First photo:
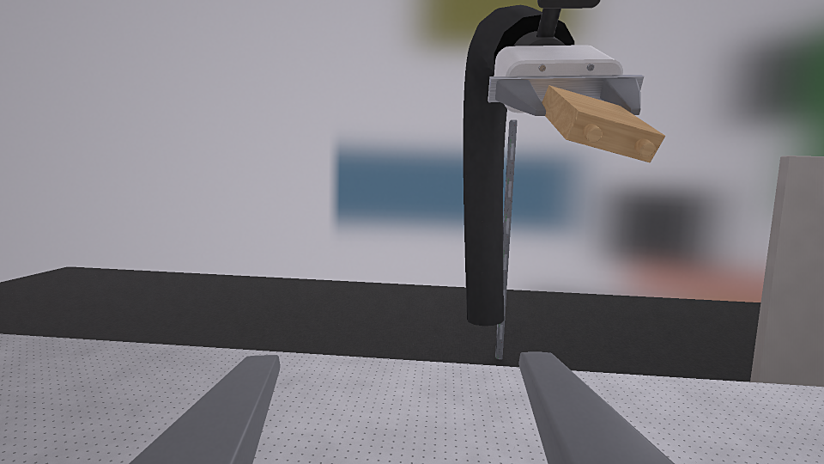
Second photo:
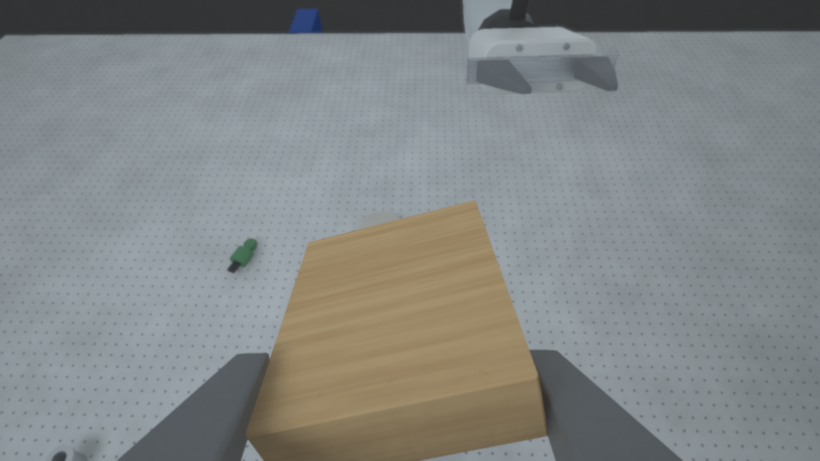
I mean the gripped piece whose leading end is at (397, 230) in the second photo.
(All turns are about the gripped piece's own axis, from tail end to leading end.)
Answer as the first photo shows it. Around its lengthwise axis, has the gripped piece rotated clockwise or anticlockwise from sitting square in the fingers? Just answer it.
clockwise
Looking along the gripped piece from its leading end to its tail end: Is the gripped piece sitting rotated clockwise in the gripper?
yes
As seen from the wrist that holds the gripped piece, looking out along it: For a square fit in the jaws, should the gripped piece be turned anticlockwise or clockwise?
clockwise
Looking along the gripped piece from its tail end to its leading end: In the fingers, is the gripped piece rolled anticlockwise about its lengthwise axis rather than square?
yes
